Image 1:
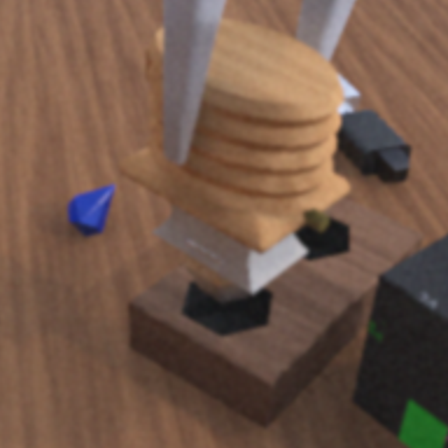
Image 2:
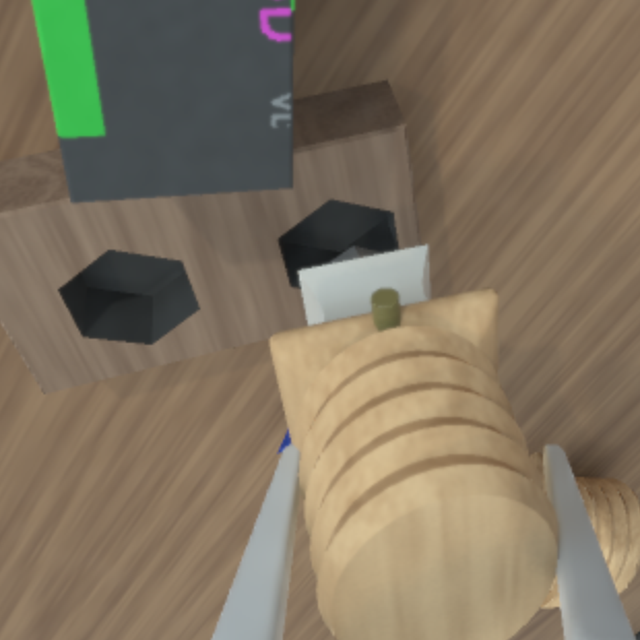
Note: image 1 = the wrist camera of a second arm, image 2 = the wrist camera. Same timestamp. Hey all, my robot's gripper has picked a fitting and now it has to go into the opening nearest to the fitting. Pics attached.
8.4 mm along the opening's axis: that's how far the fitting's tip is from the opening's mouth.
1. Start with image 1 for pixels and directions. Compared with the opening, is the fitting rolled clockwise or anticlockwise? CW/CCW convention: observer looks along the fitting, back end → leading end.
clockwise

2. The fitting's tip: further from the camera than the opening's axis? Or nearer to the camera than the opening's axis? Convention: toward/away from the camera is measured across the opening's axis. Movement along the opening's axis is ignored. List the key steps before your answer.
Image 1: leading end at (226, 285), opening at (228, 303)
Image 2: leading end at (357, 272), opening at (341, 250)
Let g be the gap along the axis, d the offset away from image 1's camera, and s the offset to the right in image 1
s ≈ -0.9 mm
In image 1 it looks 5.1 mm out along the axis: 0.75 g + 0.66 d = 5.1
In image 2 it looks 2.0 mm across the axis (right is positive): -0.84 d - 0.55 s = 2.0
Solving: g = 8.4 mm, d = -1.8 mm
Answer: nearer
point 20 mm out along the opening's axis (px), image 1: (232, 249)
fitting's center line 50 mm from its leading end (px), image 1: (239, 133)
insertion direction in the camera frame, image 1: [-0.11, 0.77, 0.63]
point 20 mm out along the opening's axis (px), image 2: (357, 315)
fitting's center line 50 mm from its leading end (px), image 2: (413, 473)
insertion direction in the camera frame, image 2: [-0.24, -0.59, 0.77]
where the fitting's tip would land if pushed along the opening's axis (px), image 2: (350, 247)
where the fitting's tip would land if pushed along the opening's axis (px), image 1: (224, 307)

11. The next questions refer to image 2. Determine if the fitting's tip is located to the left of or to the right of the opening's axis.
right
